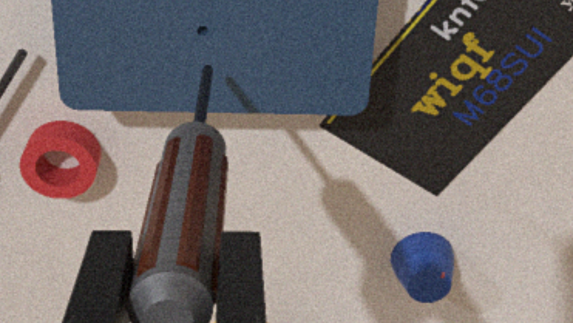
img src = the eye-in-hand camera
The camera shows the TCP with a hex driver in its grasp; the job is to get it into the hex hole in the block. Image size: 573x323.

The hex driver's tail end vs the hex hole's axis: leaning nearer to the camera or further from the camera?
Nearer

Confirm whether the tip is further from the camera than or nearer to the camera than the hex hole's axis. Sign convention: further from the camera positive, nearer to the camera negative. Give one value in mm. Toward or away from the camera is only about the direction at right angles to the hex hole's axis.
6.6

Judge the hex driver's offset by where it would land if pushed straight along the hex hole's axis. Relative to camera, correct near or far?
Near

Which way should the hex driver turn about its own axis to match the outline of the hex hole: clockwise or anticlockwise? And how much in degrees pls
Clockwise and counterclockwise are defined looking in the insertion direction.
Can't tell exactly from this view: somewhere between 24° clockwise and 15° anticlockwise. A closer look or another angle would help.

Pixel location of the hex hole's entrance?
[202, 30]

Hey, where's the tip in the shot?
[207, 69]

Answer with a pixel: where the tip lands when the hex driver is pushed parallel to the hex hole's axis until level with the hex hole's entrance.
[210, 51]

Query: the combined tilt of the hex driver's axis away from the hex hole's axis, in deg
7°
